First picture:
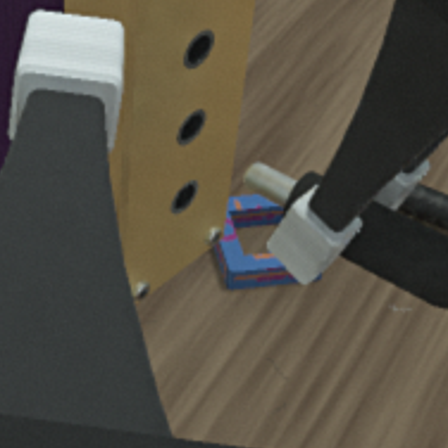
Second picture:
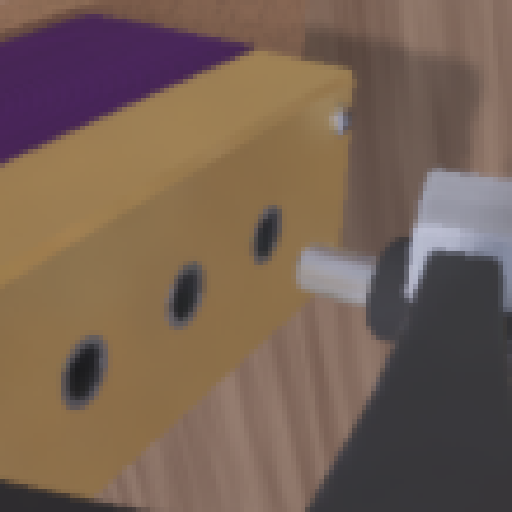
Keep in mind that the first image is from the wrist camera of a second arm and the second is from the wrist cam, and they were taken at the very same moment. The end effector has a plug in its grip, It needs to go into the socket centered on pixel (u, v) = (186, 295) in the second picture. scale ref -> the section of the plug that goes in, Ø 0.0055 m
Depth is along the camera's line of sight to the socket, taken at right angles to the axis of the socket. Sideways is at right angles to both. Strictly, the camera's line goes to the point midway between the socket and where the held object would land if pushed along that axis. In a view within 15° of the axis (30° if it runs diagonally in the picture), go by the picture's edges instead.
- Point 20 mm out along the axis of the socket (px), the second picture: (348, 346)
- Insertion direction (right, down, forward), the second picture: [-0.93, -0.23, 0.27]
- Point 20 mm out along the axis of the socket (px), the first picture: (276, 185)
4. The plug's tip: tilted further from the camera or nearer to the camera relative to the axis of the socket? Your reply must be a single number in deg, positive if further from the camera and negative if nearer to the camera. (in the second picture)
7
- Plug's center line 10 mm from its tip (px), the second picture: (384, 286)
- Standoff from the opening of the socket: 11.3 mm
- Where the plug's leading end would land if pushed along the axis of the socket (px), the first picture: (204, 142)
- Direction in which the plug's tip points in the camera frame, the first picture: [-0.71, -0.34, 0.61]
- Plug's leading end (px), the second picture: (304, 264)
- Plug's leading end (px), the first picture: (249, 173)
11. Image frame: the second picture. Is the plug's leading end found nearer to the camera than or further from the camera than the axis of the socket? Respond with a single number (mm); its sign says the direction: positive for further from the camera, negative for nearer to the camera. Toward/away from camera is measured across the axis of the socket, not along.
3.3
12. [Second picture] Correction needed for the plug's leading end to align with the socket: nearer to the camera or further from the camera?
Nearer
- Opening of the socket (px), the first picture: (191, 127)
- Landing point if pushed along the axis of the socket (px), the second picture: (217, 239)
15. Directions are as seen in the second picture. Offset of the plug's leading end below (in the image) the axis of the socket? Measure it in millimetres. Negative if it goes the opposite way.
-7.1
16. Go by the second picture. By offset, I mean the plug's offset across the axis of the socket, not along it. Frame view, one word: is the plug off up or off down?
up
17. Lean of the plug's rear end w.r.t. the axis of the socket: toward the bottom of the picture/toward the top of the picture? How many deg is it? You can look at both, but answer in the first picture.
Up, 7°
